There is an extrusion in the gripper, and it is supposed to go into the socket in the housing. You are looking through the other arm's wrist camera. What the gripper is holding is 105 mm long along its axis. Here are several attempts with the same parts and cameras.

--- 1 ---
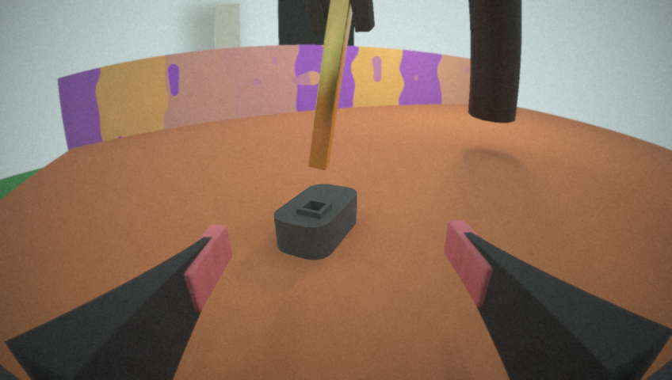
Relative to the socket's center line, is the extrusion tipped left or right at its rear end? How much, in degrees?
8 deg right
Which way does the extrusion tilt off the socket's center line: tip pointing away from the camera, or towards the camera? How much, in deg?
8 deg away
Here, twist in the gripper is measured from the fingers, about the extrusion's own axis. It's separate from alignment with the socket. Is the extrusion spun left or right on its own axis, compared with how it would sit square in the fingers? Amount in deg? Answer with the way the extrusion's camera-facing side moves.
11 deg right
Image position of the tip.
(319, 165)

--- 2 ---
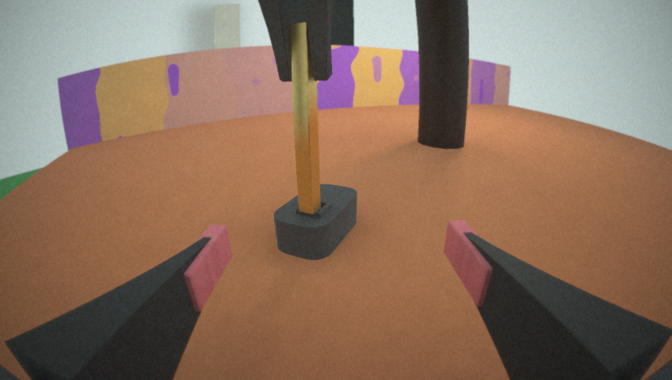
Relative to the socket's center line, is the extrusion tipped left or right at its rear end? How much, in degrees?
0 deg
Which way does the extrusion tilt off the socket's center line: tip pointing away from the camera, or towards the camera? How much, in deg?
0 deg
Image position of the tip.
(310, 209)

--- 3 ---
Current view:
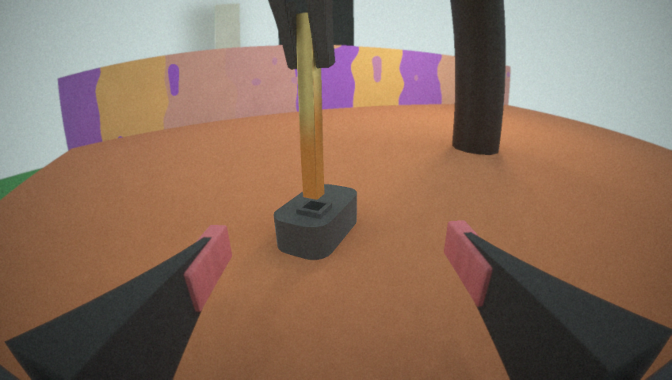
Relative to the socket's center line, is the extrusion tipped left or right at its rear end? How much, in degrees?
0 deg
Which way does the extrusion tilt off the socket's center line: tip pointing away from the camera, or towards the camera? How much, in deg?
0 deg
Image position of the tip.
(313, 195)

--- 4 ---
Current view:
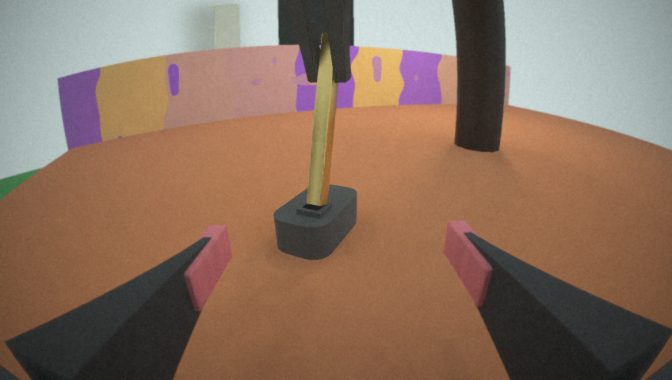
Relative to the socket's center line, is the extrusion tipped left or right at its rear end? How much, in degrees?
7 deg right
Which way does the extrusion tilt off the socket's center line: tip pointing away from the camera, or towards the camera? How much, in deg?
13 deg towards
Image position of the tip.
(317, 203)

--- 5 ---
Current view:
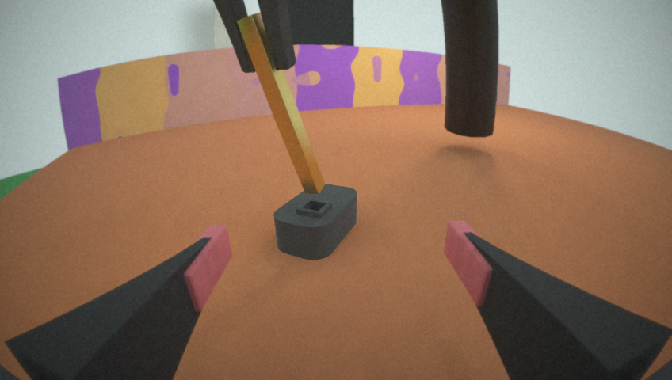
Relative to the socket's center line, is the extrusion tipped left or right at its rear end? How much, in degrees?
16 deg left
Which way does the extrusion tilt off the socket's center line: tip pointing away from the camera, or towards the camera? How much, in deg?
11 deg away
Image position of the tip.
(315, 188)

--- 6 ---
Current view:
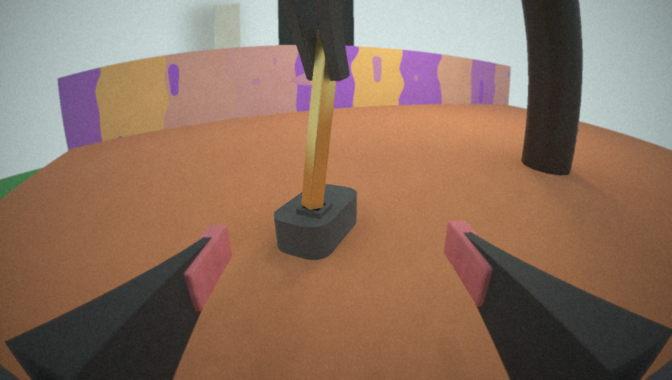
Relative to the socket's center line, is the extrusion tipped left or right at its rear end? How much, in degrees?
7 deg right
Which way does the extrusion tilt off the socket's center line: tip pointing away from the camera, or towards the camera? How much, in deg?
3 deg towards
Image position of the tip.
(312, 205)
